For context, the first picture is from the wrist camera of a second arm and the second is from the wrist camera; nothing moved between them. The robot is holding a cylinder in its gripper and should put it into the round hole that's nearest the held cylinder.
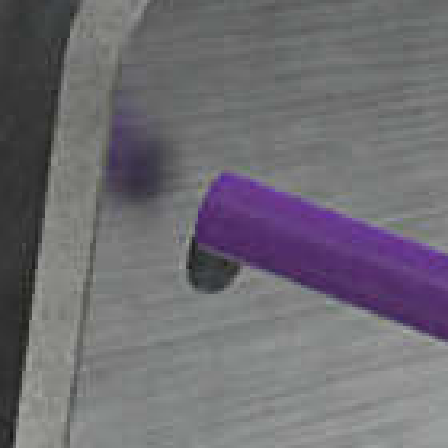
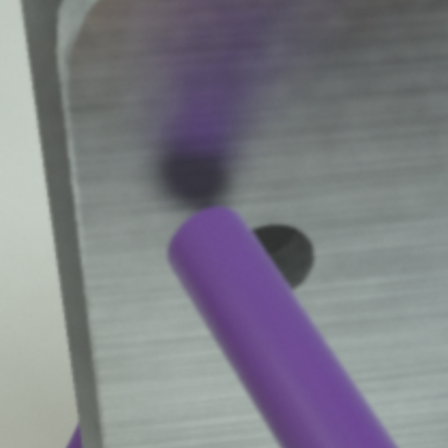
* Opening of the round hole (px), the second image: x=269, y=263
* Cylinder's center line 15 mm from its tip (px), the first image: x=344, y=258
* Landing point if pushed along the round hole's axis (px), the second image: x=199, y=212
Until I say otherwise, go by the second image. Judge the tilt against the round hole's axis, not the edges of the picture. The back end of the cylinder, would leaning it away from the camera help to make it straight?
No
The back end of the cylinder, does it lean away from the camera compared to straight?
Yes
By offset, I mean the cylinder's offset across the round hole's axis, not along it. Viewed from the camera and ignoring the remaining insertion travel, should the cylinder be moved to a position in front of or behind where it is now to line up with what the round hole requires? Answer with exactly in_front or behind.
behind
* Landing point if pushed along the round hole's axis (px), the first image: x=180, y=194
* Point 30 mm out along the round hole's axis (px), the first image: x=435, y=342
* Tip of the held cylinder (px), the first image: x=215, y=209
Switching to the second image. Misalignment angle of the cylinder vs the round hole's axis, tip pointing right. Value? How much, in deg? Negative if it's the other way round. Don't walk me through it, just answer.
-14
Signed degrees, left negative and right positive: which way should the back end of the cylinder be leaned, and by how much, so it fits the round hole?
-14°
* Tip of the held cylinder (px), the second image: x=206, y=243
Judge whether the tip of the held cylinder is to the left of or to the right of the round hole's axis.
Left
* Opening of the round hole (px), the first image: x=218, y=250
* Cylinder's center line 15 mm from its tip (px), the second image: x=274, y=348
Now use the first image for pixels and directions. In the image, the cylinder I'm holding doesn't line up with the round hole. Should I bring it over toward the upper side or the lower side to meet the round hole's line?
lower
